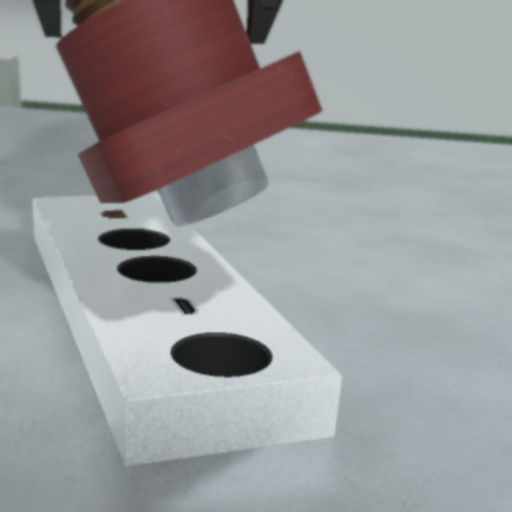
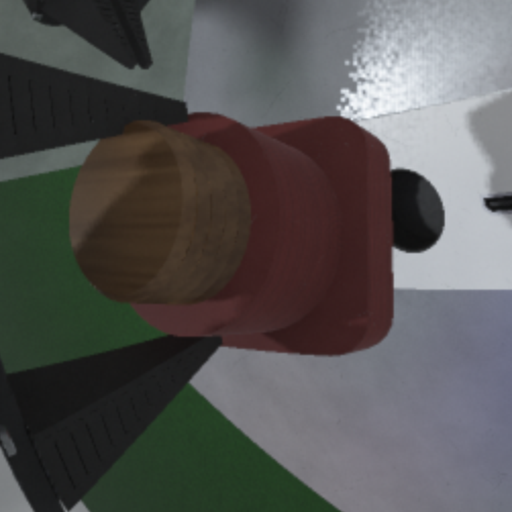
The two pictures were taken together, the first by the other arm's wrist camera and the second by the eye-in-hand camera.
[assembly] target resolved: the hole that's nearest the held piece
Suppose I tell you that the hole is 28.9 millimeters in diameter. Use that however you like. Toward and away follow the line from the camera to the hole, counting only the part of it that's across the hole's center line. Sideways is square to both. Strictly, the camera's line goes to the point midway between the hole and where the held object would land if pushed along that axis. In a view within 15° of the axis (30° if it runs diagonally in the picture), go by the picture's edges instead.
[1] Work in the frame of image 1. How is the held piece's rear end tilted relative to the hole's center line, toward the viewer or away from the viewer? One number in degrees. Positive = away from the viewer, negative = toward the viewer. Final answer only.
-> 8
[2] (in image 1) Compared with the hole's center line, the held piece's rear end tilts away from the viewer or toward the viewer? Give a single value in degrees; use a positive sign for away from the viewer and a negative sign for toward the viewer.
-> 8
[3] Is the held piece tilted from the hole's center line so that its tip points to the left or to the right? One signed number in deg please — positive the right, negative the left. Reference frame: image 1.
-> 26
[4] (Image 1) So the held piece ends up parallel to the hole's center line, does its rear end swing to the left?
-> no
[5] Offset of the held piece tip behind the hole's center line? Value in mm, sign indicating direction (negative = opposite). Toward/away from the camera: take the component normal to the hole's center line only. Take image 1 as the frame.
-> -2.4
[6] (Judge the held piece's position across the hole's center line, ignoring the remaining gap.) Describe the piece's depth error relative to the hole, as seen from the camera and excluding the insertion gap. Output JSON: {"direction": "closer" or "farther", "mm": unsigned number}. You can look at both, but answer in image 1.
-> {"direction": "closer", "mm": 2.4}
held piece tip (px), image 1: (221, 205)
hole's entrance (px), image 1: (221, 353)
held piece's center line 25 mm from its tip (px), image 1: (184, 118)
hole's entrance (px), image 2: (405, 211)
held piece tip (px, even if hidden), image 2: (312, 245)
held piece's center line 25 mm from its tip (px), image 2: (263, 237)
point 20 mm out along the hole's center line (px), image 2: (372, 229)
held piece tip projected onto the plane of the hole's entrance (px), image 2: (400, 203)
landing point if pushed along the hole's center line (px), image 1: (213, 356)
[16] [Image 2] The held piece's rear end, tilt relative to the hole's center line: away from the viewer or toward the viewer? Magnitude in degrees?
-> 23° toward
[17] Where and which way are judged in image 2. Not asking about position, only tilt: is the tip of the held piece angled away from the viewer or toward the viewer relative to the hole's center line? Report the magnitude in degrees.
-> 23° away
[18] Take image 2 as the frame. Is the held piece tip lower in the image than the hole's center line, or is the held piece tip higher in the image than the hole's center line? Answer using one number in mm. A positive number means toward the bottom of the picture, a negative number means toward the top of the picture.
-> -3.3
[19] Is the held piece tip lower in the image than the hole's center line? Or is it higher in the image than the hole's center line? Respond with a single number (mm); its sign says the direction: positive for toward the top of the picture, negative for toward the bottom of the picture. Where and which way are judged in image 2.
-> 3.3
